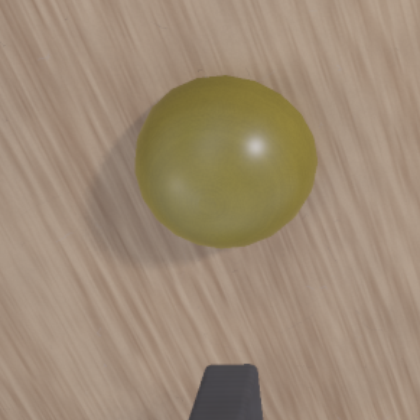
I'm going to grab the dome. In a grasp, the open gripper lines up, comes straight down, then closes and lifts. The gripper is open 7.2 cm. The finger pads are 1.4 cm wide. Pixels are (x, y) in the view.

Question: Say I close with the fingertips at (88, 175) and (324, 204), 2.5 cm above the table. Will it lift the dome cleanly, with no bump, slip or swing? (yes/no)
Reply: no
